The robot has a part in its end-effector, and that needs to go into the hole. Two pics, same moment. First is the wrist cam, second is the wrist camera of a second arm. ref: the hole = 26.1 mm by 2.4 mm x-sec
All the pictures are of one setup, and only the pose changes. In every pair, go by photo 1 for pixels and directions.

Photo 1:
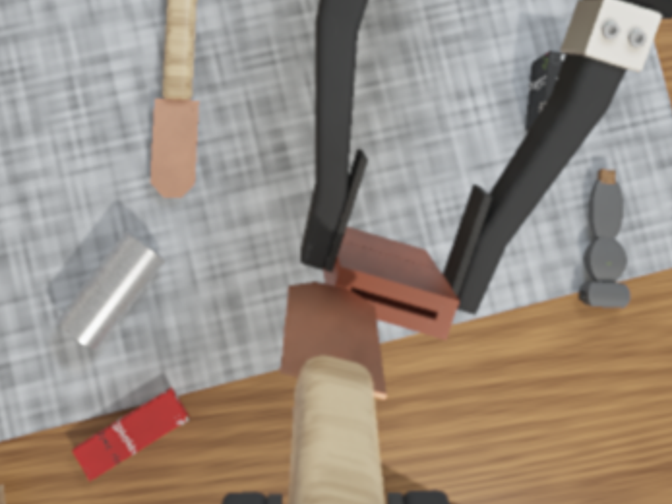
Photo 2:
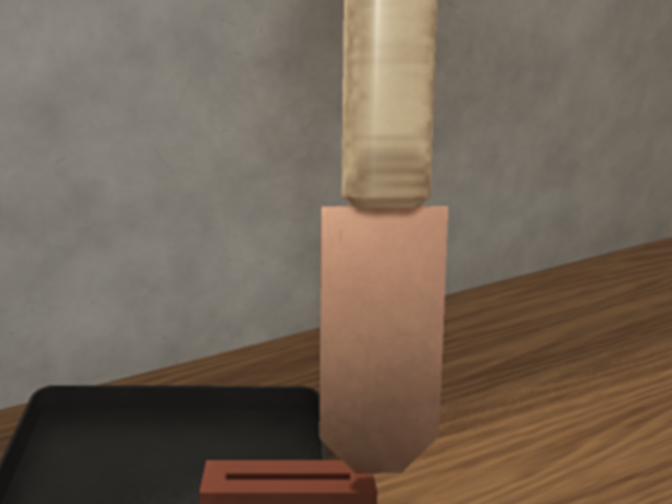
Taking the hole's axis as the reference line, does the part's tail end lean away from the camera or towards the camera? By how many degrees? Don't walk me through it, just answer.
away, 7°
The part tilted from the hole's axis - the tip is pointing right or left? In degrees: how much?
right, 4°
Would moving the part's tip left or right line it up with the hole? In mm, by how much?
right, 15.8 mm

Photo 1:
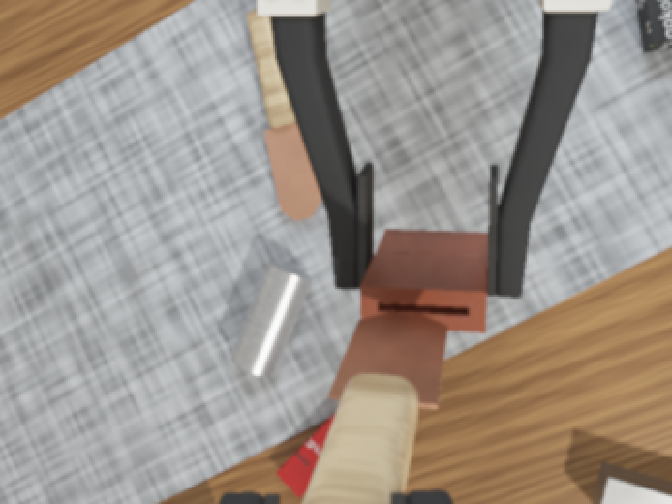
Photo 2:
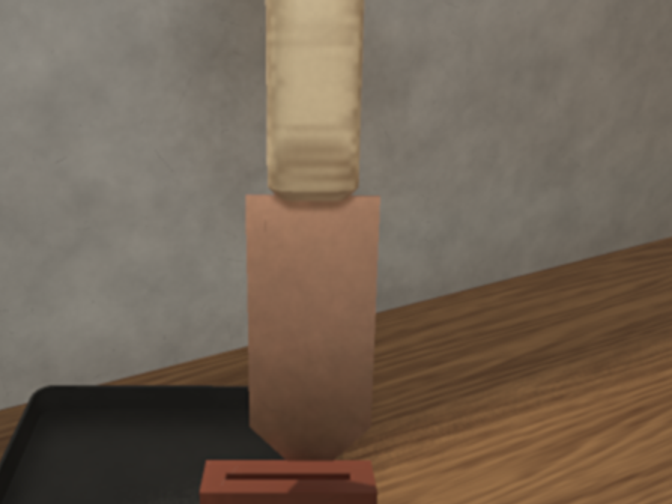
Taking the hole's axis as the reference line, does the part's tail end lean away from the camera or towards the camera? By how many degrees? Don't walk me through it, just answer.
0°
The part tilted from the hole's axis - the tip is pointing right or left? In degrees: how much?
0°
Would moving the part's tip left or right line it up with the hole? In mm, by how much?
right, 4.3 mm

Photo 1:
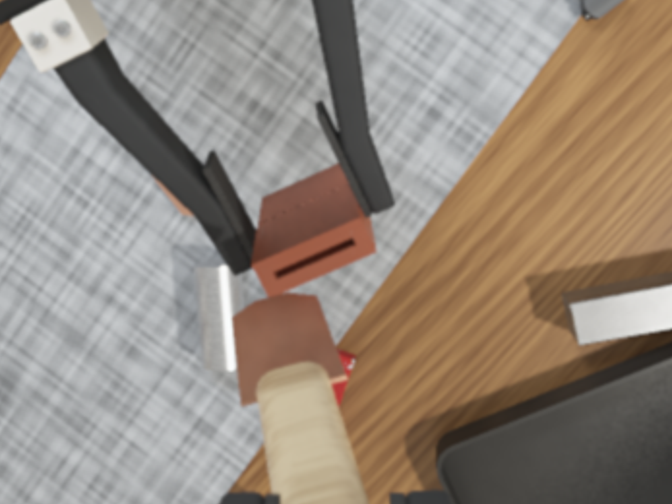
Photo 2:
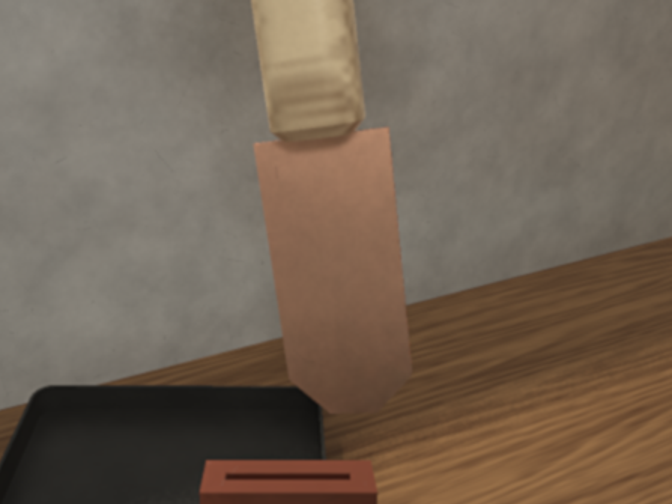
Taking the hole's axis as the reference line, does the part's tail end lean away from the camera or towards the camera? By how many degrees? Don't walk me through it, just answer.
towards, 3°
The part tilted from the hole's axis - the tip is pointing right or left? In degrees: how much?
left, 7°
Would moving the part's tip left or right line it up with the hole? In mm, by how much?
right, 11.9 mm
